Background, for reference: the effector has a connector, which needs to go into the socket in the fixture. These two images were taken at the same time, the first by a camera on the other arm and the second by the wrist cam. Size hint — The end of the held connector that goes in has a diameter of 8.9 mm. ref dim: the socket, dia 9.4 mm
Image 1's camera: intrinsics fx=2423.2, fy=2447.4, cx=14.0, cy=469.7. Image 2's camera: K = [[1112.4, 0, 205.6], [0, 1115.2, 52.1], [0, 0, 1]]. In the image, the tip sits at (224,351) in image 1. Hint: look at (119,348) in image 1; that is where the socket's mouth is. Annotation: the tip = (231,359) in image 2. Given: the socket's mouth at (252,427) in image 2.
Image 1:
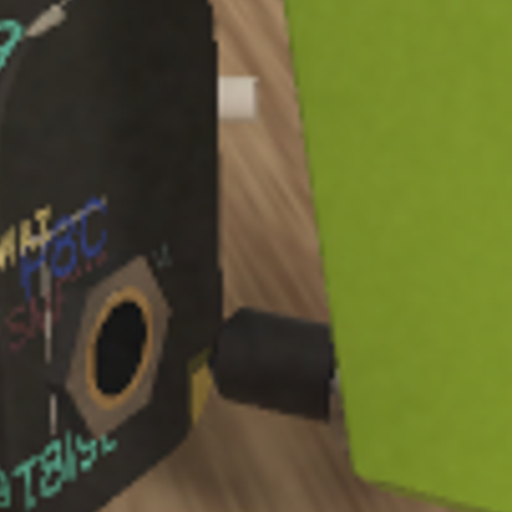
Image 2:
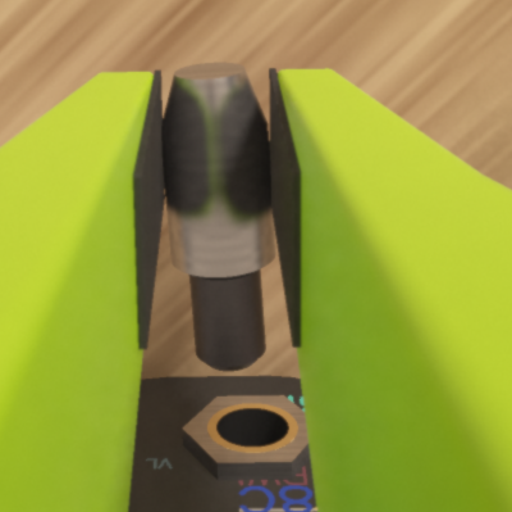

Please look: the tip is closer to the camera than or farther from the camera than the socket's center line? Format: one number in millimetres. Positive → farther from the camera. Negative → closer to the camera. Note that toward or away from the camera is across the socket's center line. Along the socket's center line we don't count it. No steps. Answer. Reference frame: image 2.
-1.0

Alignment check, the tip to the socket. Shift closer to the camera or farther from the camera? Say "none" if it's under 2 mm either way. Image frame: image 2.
none

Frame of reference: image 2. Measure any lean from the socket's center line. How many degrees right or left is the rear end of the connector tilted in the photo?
3° left.

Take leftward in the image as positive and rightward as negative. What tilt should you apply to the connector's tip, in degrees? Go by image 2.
3°
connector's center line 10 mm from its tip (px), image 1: (321,372)
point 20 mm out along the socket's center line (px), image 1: (303,395)
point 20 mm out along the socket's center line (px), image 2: (251,282)
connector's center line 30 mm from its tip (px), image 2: (214,131)
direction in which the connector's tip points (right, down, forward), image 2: [0.07, 0.97, 0.21]
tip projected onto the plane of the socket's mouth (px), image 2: (232,431)
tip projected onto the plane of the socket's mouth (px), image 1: (134,328)
